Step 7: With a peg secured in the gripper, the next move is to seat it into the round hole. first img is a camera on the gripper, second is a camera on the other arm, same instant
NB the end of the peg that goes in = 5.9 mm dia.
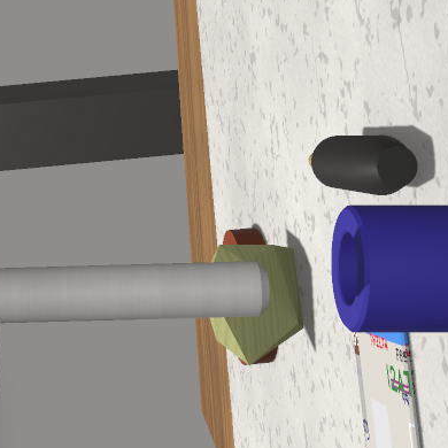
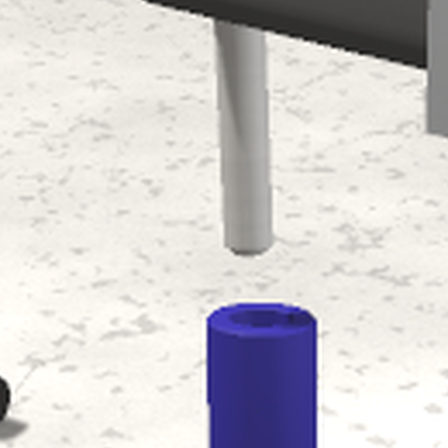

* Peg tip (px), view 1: x=266, y=288
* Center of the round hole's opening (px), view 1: x=346, y=268
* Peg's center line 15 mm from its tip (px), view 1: x=127, y=292
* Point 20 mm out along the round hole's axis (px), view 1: x=161, y=268
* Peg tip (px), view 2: x=249, y=251
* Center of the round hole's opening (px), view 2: x=261, y=317
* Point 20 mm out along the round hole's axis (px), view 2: x=260, y=152
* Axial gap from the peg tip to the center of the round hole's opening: 8.6 mm
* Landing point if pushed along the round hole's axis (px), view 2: x=249, y=321
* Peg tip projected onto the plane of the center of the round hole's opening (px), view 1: x=345, y=288
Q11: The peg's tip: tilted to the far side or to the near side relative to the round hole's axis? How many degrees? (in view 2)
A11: Far side, 1 deg
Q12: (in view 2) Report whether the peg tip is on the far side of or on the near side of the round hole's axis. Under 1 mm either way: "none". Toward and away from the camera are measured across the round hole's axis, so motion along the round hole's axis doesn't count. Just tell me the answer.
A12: Near side
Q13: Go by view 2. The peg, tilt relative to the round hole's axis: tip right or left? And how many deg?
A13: Right, 2 deg
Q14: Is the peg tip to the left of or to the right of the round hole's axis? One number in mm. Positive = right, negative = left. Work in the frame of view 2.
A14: -1.4
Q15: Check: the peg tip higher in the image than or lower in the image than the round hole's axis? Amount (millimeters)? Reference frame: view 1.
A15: Lower, 2.1 mm
